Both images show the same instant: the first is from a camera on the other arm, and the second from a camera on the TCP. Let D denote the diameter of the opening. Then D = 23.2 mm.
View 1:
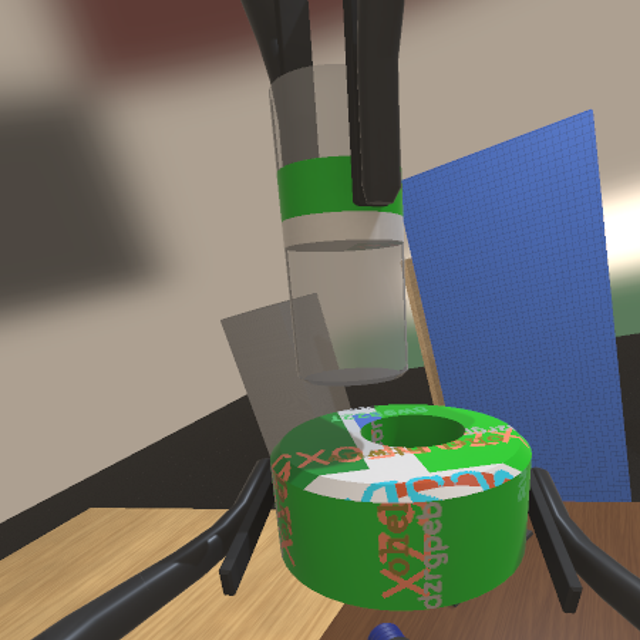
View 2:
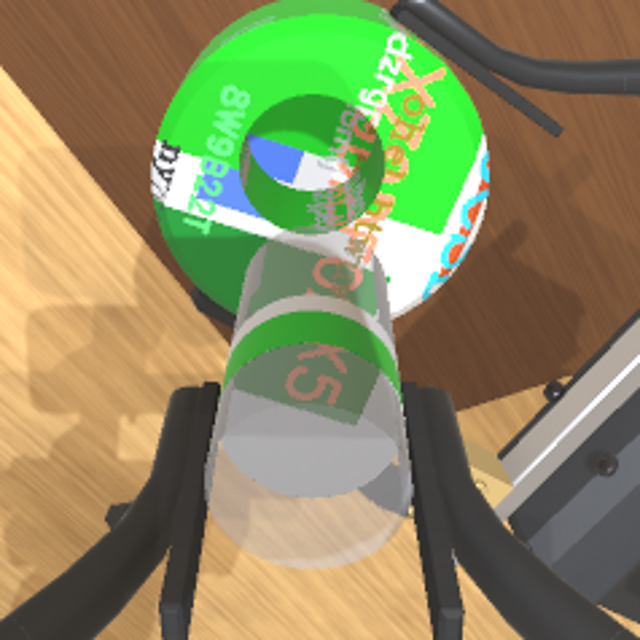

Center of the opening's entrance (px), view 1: (412, 429)
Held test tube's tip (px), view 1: (353, 375)
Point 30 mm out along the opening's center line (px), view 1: (409, 288)
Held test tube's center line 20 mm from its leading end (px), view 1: (346, 268)
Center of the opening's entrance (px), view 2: (311, 167)
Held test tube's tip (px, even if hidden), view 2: (315, 288)
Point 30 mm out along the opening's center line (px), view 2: (312, 241)
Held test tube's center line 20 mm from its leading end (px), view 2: (312, 355)
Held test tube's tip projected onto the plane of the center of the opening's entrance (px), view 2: (314, 250)
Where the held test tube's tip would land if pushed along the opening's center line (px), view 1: (357, 443)
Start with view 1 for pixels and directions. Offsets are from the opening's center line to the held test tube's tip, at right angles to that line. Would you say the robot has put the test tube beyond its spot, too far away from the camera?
No
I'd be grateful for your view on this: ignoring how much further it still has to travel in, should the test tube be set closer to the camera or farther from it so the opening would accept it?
farther
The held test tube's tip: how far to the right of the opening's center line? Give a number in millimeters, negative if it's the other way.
-12
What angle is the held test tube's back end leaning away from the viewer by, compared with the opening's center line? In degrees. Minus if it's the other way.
+1.2
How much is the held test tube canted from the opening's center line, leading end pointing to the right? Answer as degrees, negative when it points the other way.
+0.7
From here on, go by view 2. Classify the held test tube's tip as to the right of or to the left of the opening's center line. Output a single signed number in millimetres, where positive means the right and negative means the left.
0
